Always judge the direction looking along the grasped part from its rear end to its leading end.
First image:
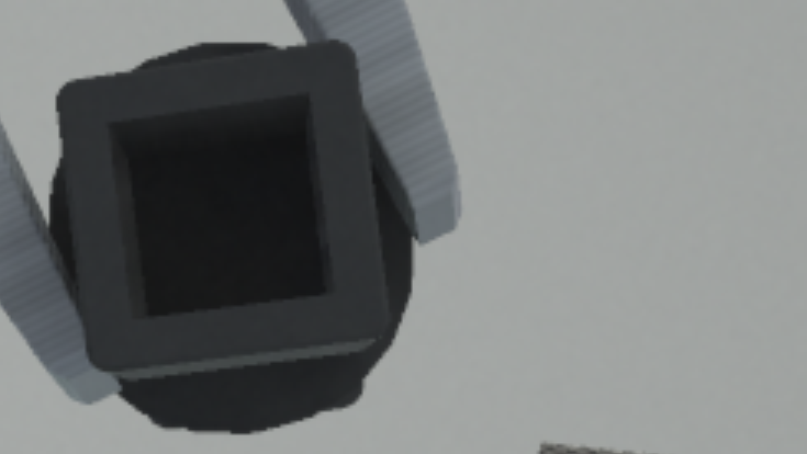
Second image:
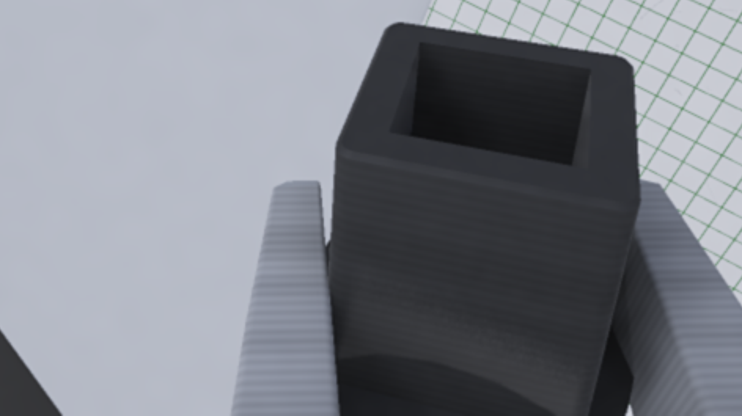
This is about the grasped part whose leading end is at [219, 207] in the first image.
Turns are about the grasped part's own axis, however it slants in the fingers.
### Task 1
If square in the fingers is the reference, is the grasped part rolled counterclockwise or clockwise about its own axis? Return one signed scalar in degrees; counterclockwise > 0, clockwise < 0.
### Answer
19
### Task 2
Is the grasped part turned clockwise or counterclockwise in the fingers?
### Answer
Counterclockwise
